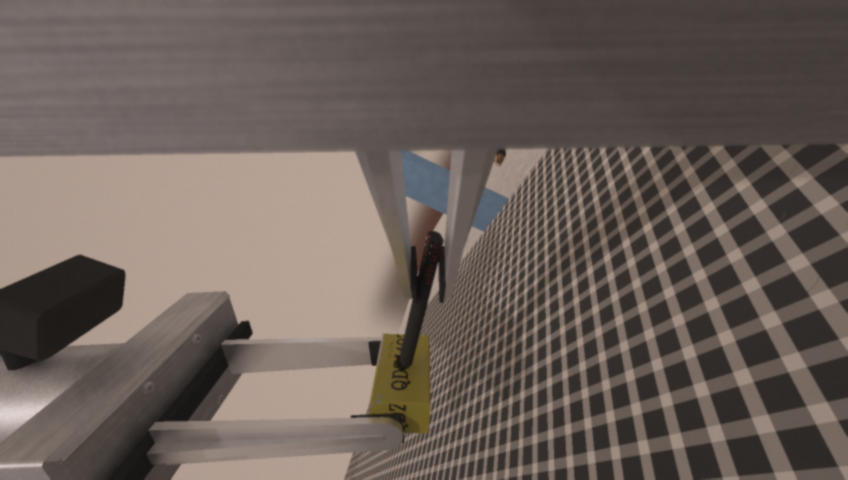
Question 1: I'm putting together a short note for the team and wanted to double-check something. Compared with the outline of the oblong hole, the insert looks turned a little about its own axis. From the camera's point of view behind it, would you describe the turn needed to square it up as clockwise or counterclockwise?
Clockwise

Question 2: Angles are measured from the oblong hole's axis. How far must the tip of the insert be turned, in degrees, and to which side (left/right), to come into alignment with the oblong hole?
8.4 degrees, right

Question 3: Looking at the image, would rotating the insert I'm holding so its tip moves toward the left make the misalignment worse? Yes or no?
Yes

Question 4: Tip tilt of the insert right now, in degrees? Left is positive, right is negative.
+8.4°

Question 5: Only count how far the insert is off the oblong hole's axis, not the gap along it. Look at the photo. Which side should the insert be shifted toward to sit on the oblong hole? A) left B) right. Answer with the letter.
A

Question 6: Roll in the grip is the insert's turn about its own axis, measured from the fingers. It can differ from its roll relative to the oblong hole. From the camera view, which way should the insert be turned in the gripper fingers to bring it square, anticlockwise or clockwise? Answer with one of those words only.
clockwise

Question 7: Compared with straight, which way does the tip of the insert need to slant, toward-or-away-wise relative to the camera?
Toward the camera
